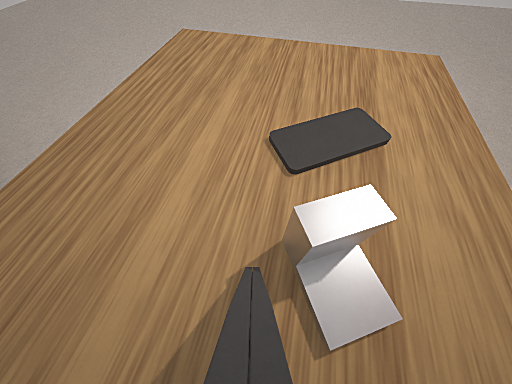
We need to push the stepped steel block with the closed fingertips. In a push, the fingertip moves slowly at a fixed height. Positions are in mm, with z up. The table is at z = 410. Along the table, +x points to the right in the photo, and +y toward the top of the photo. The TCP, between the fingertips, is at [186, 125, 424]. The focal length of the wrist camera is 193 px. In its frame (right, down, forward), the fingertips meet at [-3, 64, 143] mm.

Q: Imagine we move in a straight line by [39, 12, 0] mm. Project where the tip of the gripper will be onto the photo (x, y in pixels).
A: [303, 261]

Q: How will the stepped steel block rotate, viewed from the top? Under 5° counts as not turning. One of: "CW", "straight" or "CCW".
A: straight
